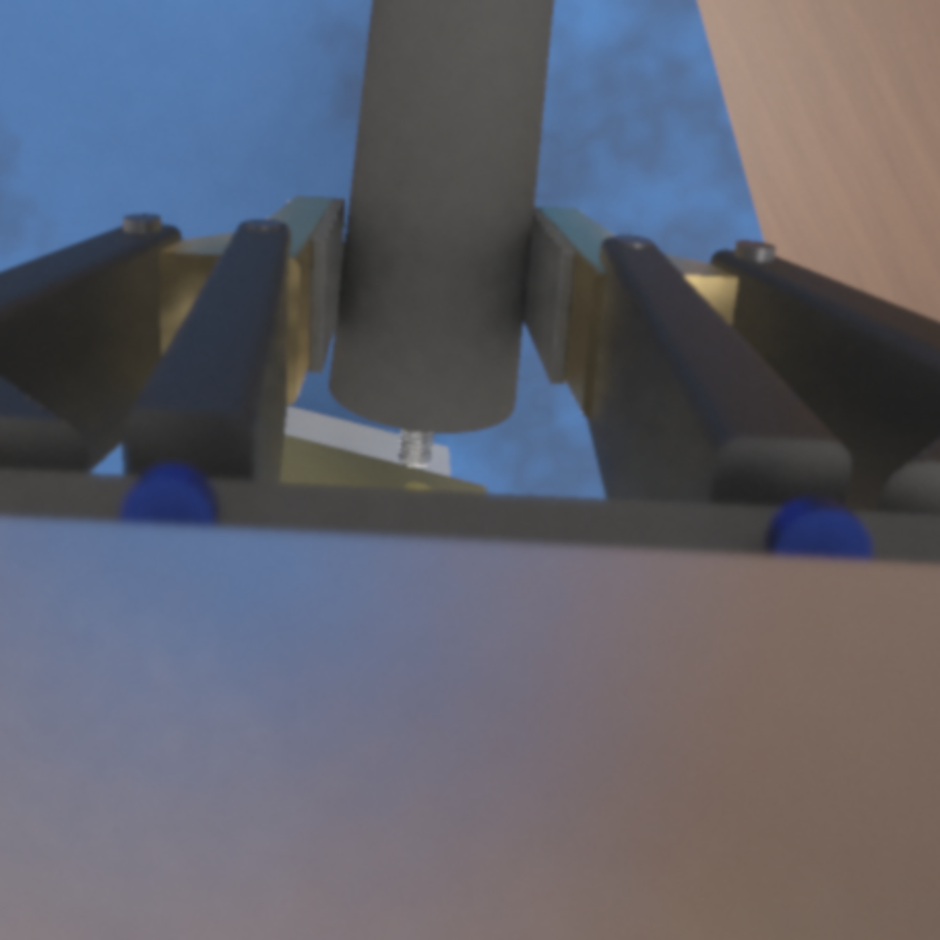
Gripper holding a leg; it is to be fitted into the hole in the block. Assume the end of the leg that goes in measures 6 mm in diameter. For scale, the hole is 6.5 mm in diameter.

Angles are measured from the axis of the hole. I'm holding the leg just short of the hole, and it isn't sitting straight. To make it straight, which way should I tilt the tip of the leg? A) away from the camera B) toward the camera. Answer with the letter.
A
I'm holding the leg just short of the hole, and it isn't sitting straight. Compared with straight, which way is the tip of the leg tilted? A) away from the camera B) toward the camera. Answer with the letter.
B
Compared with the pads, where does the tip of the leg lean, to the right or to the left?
left
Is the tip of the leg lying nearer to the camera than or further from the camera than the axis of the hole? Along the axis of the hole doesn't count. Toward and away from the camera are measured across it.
further
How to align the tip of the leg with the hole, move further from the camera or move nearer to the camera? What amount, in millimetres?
2.8 mm nearer
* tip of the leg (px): (414, 459)
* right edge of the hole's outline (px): (439, 500)
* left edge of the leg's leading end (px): (398, 456)
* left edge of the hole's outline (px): (403, 487)
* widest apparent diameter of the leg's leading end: 33 px
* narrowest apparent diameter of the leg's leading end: 16 px
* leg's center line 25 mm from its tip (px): (428, 321)
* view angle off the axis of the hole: 58°
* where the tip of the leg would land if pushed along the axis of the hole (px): (408, 480)
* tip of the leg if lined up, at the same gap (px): (427, 473)
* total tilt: 10°
